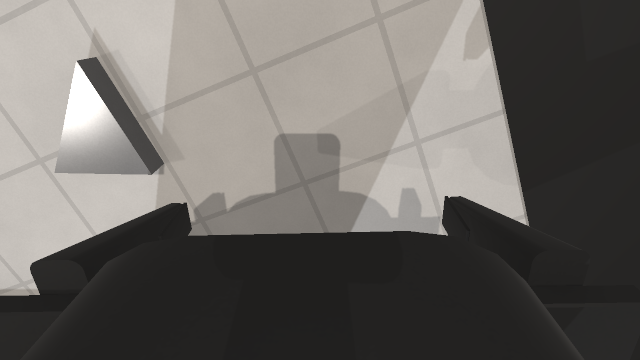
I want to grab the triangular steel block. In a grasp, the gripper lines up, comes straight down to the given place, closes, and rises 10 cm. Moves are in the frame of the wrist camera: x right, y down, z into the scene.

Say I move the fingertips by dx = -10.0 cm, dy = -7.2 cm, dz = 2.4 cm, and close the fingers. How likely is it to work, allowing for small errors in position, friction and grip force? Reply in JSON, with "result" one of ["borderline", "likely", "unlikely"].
{"result": "unlikely"}

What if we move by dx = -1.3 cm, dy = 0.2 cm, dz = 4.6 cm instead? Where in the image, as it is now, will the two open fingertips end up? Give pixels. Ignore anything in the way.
[194, 211] and [382, 207]

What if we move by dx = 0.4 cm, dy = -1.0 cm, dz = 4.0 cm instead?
[228, 185] and [423, 180]

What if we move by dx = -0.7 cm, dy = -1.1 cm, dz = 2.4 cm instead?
[193, 184] and [406, 178]

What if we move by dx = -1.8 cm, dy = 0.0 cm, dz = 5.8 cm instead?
[193, 204] and [369, 200]

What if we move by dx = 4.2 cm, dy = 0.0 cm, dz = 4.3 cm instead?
[311, 207] and [504, 202]
